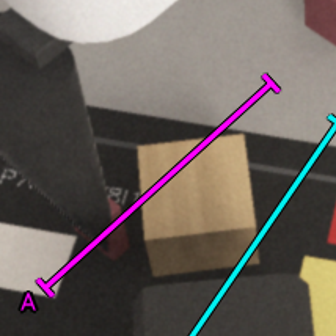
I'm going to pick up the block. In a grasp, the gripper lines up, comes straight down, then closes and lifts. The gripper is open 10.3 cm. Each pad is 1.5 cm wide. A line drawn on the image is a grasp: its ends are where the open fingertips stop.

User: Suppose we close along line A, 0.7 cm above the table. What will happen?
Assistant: It slips out as the fingers close.
